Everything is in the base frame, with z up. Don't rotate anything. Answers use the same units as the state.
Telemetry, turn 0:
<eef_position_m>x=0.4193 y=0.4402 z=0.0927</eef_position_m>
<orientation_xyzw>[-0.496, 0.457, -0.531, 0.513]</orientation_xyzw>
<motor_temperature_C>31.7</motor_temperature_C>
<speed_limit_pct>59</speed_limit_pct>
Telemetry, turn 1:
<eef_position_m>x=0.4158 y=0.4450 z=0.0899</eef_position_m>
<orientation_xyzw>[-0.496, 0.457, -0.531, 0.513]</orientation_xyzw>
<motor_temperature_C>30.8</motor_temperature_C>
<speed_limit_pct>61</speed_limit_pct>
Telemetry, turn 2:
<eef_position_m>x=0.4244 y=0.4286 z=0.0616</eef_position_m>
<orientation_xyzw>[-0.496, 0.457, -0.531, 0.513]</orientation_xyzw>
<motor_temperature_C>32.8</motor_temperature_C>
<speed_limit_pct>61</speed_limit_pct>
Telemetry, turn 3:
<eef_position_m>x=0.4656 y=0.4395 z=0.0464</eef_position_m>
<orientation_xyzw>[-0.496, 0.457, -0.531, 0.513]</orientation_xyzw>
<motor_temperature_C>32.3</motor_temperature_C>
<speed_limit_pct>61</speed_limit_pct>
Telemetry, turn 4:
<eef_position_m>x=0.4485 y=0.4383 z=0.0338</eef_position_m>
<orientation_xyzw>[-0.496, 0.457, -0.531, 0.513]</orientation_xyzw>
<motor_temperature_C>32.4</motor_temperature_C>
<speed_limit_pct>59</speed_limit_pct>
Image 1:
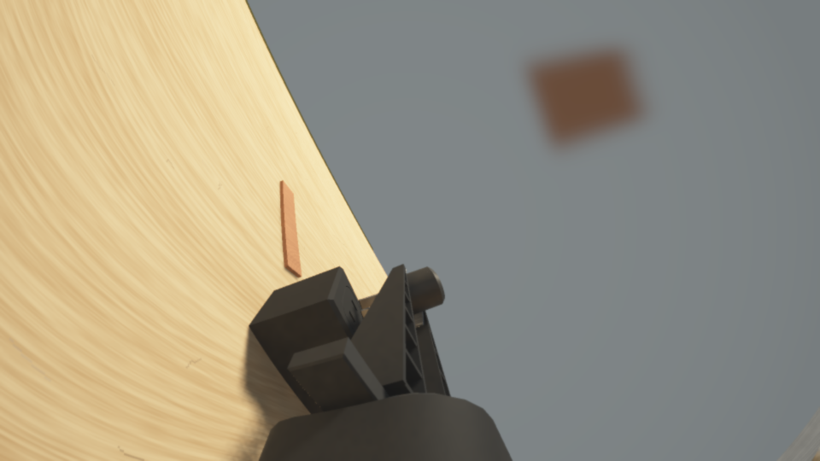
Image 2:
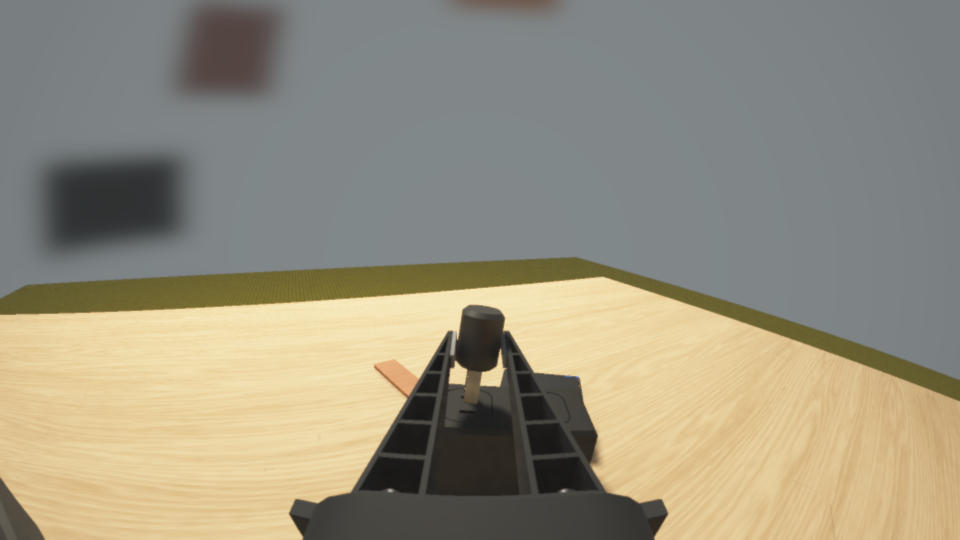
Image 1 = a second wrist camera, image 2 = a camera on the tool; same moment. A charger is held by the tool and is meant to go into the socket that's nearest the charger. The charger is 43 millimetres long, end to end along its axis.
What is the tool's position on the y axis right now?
0.4383 m

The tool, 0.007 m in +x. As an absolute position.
x=0.4555 y=0.4383 z=0.0338

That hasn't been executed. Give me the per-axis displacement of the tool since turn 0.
x=0.0292 y=-0.0019 z=-0.0589
